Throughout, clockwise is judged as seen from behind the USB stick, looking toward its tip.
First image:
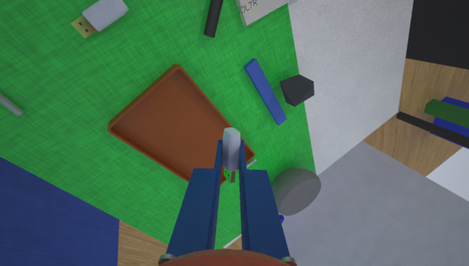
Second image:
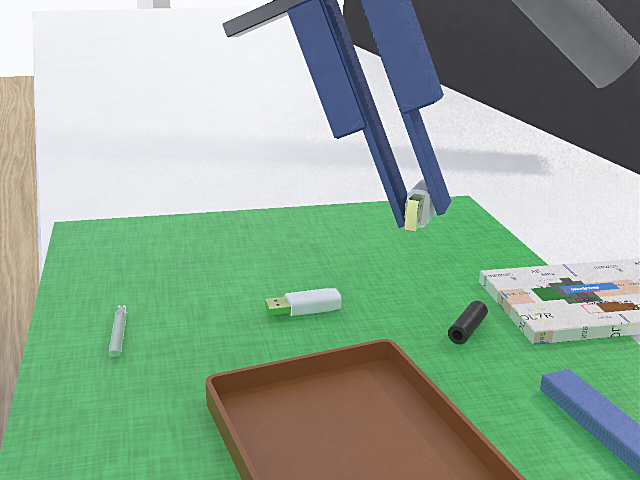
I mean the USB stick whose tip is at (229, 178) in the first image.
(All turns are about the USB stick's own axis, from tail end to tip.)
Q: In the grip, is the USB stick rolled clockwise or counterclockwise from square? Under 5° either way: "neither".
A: Counterclockwise
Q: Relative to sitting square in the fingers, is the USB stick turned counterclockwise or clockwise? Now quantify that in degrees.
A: Counterclockwise, 27°
